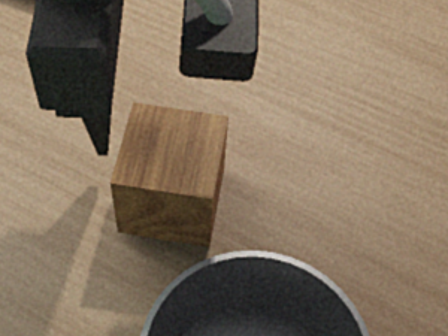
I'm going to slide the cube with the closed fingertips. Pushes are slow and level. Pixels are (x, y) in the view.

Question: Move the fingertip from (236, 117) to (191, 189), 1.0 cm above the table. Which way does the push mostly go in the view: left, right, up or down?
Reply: down

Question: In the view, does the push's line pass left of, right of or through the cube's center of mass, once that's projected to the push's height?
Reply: Right of it

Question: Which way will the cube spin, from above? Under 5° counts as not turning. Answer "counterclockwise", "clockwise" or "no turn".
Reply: clockwise
